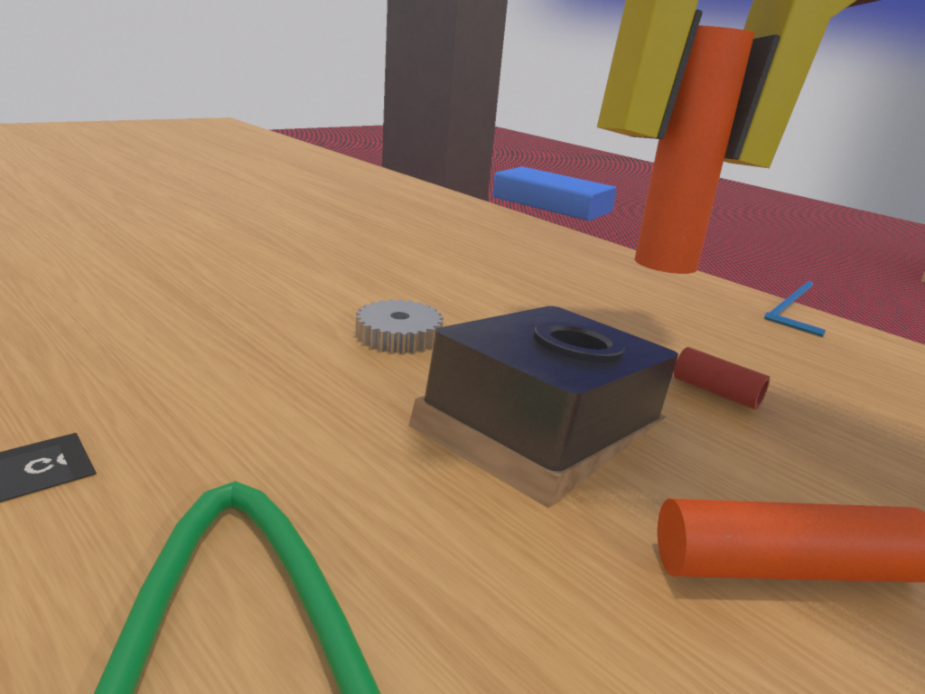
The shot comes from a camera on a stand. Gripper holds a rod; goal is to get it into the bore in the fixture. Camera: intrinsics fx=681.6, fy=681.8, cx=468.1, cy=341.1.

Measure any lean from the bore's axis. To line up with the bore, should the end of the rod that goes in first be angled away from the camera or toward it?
toward
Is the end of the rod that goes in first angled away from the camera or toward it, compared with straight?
away
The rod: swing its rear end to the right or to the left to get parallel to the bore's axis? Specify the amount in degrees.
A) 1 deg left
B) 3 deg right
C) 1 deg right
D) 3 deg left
B
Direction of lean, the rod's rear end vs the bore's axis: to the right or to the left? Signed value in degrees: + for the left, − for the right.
3
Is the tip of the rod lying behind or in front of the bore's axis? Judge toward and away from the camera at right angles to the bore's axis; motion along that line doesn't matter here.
in front
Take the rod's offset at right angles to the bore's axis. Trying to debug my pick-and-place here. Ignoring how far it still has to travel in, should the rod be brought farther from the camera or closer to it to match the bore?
Farther
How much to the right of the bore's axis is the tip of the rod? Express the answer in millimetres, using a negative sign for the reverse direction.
18.2
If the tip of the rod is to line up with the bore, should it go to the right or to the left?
left
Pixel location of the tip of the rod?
(665, 264)
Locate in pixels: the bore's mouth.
(579, 336)
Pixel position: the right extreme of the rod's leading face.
(697, 269)
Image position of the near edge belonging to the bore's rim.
(576, 345)
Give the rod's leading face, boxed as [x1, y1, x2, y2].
[634, 255, 697, 273]
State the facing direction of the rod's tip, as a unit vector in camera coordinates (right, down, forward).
[-0.10, 0.92, 0.39]
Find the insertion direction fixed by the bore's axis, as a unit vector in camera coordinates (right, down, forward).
[-0.17, 0.93, 0.33]
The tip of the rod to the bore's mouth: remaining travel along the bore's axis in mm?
27.3 mm
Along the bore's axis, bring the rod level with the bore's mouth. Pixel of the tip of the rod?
(640, 355)
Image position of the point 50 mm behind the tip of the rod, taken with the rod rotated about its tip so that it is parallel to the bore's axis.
(718, 72)
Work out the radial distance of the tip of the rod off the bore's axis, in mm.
18.4 mm
